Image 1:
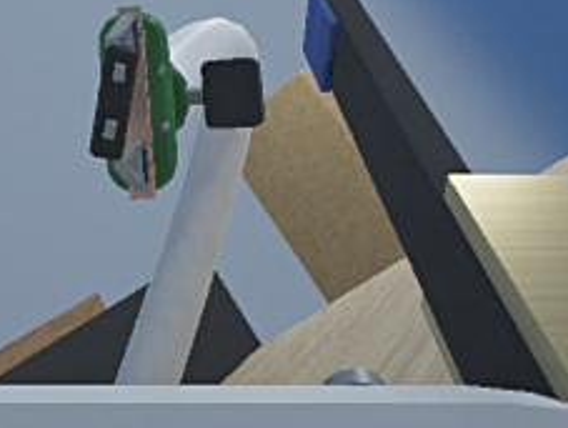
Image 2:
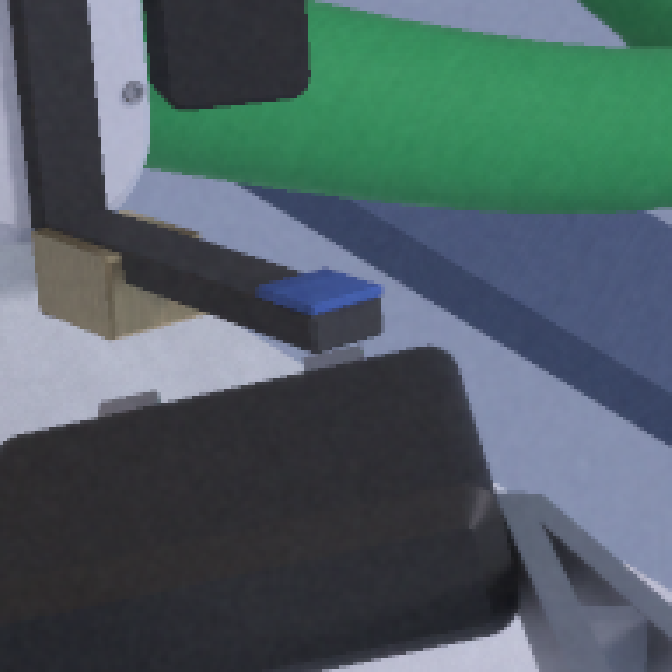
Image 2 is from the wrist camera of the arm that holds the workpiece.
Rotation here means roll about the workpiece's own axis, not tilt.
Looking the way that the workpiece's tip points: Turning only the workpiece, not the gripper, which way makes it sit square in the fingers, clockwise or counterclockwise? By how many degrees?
13 deg clockwise
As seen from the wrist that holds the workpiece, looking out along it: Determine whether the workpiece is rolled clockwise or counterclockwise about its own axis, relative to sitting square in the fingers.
counterclockwise
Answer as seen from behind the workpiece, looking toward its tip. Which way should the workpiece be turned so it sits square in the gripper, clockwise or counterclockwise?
clockwise
